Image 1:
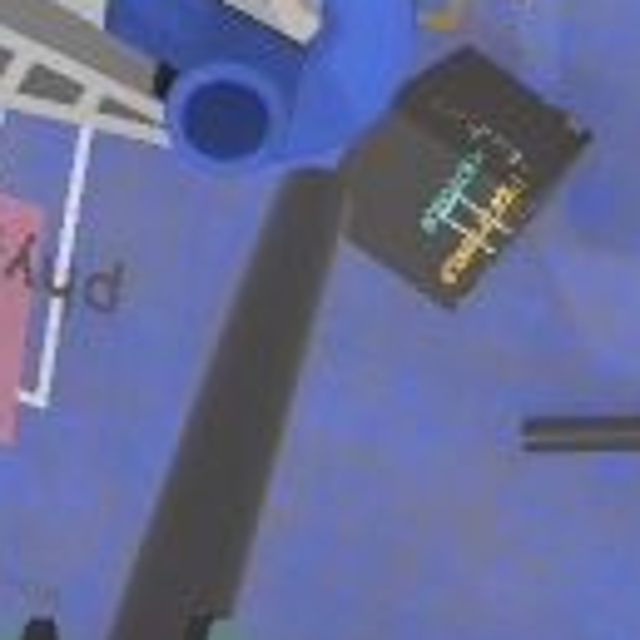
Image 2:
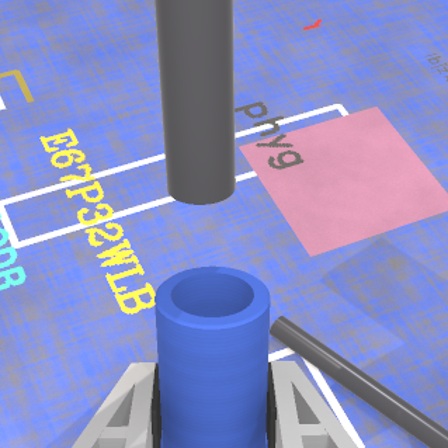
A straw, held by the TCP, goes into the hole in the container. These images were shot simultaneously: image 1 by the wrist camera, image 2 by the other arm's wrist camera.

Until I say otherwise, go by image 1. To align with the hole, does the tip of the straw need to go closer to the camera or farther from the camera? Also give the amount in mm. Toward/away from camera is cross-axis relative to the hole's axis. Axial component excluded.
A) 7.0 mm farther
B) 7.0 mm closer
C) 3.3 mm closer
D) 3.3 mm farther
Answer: C
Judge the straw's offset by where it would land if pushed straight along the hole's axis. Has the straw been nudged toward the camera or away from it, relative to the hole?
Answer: Away from it
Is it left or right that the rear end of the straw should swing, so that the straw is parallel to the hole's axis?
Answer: Right
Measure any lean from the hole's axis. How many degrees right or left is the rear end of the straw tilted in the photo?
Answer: 3° left.
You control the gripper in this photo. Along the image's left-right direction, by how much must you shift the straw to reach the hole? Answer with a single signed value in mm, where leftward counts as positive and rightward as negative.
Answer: +13.8 mm
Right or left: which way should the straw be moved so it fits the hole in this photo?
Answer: left
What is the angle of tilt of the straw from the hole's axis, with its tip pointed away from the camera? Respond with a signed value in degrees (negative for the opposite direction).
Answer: 2
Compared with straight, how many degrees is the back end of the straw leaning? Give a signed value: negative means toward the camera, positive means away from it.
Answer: -2°
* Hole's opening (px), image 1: [225, 121]
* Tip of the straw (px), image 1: [311, 201]
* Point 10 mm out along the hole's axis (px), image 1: [214, 152]
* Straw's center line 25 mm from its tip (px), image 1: [281, 287]
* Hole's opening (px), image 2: [212, 294]
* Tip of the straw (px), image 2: [201, 187]
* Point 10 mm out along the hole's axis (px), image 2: [211, 233]
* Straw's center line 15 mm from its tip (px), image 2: [197, 93]
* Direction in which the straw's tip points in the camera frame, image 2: [0.00, 0.77, 0.64]
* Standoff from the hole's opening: 10.3 mm
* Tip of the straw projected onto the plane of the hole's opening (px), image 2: [202, 247]
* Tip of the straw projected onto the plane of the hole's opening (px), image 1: [318, 167]
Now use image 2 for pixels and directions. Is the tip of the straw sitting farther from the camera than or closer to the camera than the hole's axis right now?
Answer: Farther
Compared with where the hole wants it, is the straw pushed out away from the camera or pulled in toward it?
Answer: Pushed out
